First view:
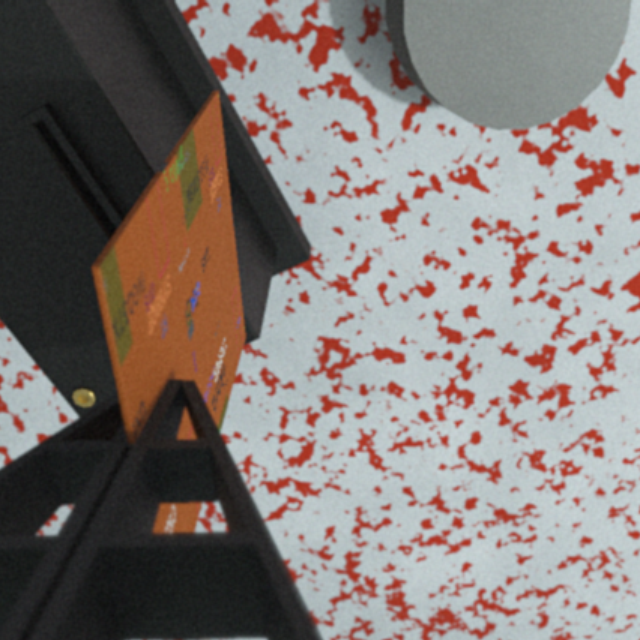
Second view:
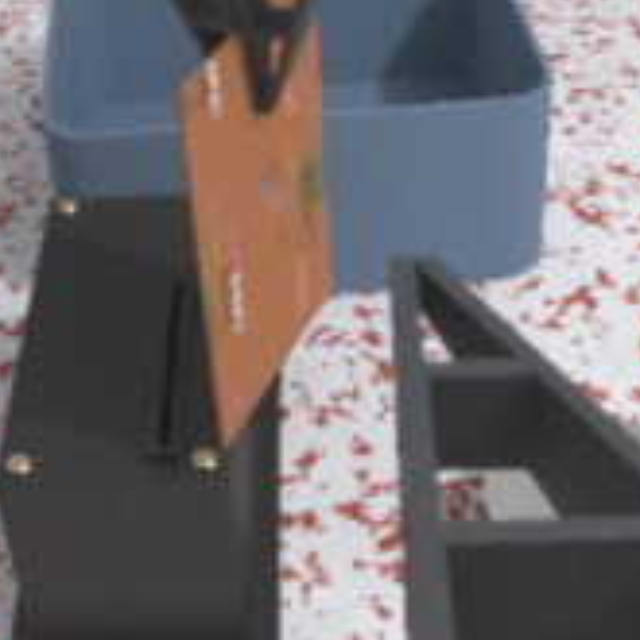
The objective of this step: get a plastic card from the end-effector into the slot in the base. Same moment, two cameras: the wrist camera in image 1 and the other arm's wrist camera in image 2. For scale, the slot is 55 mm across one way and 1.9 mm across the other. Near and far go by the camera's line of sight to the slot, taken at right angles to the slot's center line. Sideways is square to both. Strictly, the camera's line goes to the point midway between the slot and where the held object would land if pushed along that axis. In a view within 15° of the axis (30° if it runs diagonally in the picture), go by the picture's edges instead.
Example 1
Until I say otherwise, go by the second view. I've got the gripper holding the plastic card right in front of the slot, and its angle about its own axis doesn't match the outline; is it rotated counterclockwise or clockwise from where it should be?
It's rotated 25.0° clockwise from where it should be.
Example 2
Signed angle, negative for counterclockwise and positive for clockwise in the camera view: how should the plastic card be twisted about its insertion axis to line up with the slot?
-25.0°
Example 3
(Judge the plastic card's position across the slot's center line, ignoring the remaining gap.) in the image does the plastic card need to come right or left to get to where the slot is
left
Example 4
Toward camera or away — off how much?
8.7 mm toward the camera.
